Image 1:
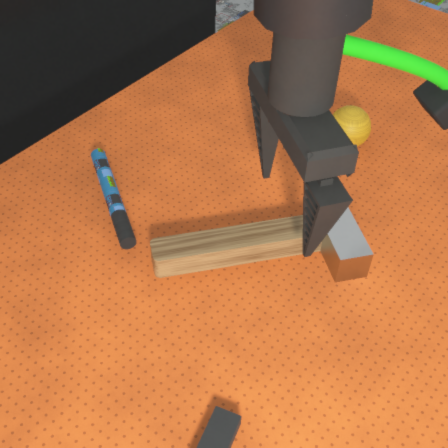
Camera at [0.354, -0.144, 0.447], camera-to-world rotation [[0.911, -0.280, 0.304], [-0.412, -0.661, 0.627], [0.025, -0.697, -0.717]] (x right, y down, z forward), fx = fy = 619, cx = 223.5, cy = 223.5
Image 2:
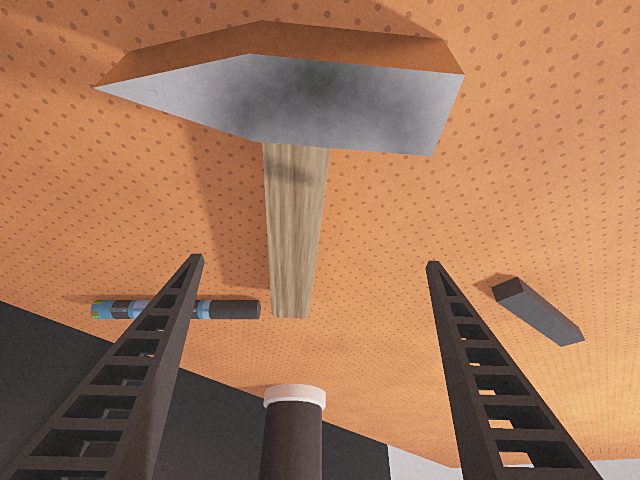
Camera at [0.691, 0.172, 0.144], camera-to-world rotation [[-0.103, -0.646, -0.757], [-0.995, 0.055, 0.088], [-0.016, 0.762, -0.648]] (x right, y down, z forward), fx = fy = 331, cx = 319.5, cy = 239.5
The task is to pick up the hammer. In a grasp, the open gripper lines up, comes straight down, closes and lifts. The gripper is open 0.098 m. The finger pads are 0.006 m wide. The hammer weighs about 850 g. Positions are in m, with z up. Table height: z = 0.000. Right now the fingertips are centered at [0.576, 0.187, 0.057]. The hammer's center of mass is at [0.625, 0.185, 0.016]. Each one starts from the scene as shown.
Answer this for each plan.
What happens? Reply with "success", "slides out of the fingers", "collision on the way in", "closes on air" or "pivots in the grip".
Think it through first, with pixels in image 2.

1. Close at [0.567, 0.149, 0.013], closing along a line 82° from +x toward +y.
Open fingertips: [298, 198] and [481, 203]
Their height above the table: 0.013 m
Way in: a finger hits the hammer at [288, 208].
Answer: collision on the way in

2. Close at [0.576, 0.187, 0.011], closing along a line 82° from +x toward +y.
Open fingertips: [224, 188] and [410, 194]
Their height above the table: 0.011 m
Way in: clear.
The fingers overlap it by 0.013 m from their tips.
Width at the pads: 0.029 m
Once gripped, the pads press on it about 5° from head-on.
Weight: about 850 g
Center of mass: [309, 105], 0.050 m horizontally from the middle of where it's gripped
That's more twist than the pads can resist.
Answer: pivots in the grip
